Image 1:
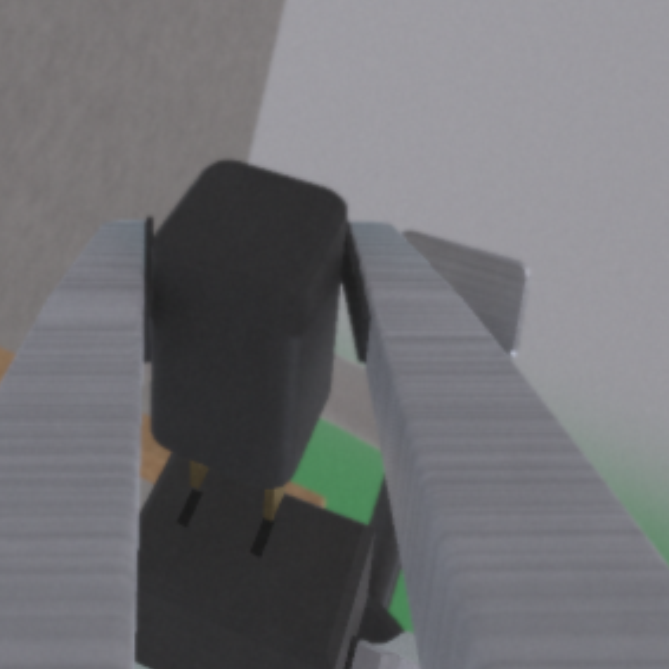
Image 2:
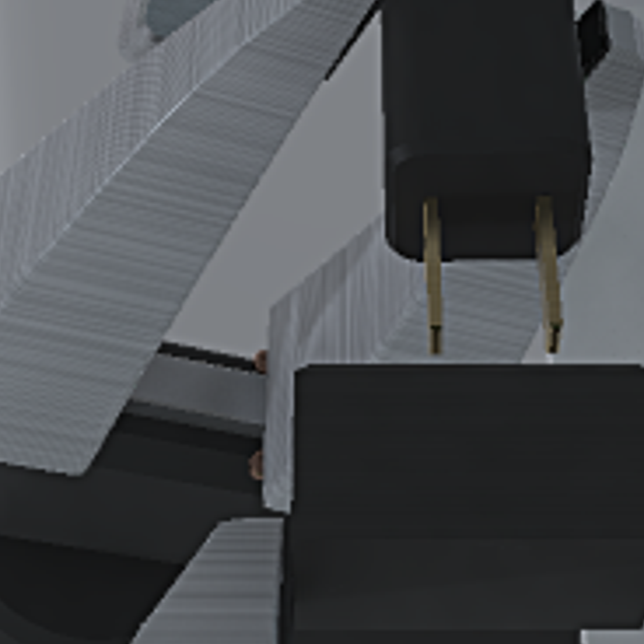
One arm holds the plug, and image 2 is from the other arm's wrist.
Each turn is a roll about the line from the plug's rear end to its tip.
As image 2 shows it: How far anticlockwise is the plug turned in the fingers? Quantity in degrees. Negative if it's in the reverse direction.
+26

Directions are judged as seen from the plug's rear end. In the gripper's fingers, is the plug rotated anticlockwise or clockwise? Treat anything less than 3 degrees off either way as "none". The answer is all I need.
clockwise
